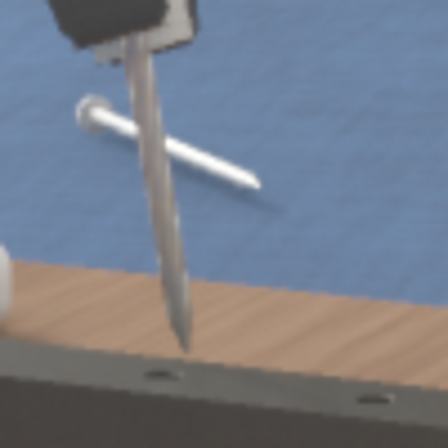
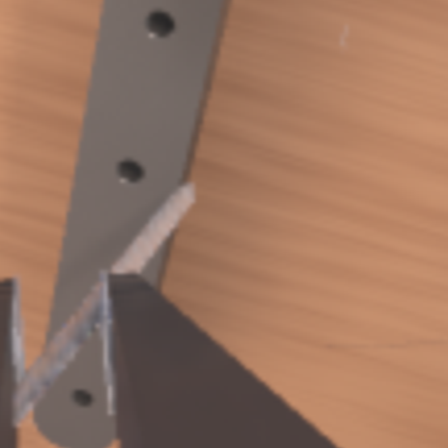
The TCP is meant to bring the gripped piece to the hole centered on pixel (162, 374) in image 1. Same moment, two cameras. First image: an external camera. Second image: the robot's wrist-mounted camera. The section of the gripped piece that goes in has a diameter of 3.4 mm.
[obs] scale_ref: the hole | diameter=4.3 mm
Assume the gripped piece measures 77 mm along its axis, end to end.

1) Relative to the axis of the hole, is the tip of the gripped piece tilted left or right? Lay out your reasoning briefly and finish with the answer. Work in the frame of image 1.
Tip at (186, 353)
30 mm back along its center line: (149, 128)
If it were straight, that would be at (189, 118)
The difference has a component of 39.8 px left
At about 8.11 px/mm, that's 39.8 / 8.11 = 4.9 mm
Its back end leans asin(4.9 / 30) = 9° that way, so its tip points right
Answer: Right

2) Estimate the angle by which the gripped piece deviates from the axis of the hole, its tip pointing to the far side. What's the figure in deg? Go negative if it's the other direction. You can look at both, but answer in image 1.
8

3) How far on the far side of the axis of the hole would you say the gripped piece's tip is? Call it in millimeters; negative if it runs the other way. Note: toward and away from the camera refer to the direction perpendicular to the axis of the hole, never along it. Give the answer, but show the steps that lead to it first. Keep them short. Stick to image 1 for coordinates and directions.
Image 1: tip at (186, 353), hole at (162, 374)
Image 2: tip at (194, 183), hole at (130, 172)
Let g be the gap along the axis, d the offset away from image 1's camera, and s the offset to the right in image 1
s ≈ 3.0 mm
In image 1 it looks 2.7 mm out along the axis: 0.97 g + 0.24 d = 2.7
In image 2 it looks 10.3 mm across the axis (right is positive): 0.85 d + 0.53 s = 10.3
Solving: g = 0.2 mm, d = 10.2 mm
Answer: 10.2
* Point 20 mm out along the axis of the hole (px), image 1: (163, 215)
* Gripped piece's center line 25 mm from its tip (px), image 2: (136, 256)
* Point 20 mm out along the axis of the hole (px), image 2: (100, 245)
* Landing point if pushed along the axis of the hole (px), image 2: (194, 182)
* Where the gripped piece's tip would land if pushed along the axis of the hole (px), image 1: (186, 355)
